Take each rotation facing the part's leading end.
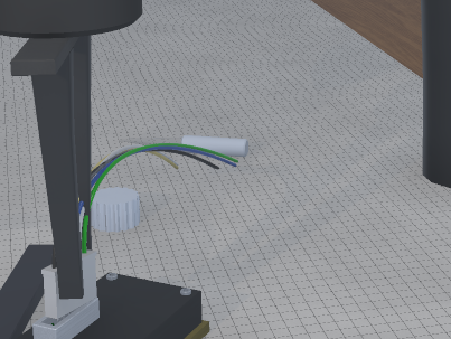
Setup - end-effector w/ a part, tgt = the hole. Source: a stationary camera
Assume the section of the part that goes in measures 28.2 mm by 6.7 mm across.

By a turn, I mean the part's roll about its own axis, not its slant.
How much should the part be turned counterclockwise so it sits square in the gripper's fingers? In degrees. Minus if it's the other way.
-30
